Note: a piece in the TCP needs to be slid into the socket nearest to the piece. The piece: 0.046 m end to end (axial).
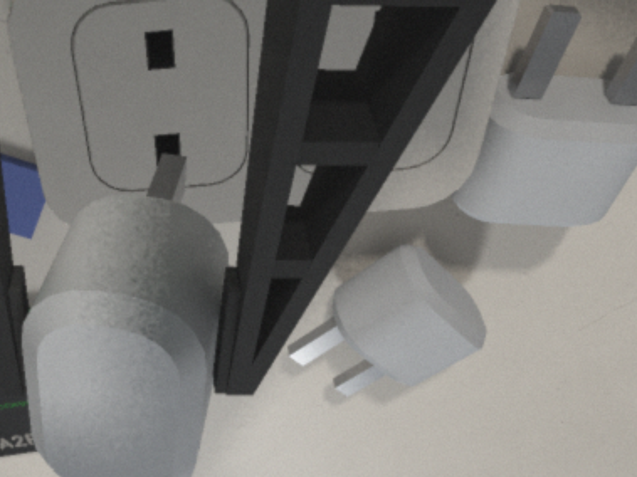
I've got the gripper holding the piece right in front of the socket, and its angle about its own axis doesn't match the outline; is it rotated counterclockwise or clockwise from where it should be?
It's rotated 6° clockwise from where it should be.

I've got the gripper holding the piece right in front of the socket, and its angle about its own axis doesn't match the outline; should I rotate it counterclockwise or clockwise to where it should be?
Rotate it 6° counterclockwise.

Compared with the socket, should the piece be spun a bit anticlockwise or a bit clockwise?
anticlockwise

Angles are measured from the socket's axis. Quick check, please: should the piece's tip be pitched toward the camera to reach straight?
Yes

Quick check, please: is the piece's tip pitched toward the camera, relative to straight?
No

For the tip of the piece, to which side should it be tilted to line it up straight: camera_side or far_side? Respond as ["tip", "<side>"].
["tip", "camera_side"]

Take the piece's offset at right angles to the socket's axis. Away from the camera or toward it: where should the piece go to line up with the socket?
Toward it

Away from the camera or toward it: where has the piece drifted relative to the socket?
Away from it

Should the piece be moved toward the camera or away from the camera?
toward the camera

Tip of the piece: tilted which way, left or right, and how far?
12° to the right
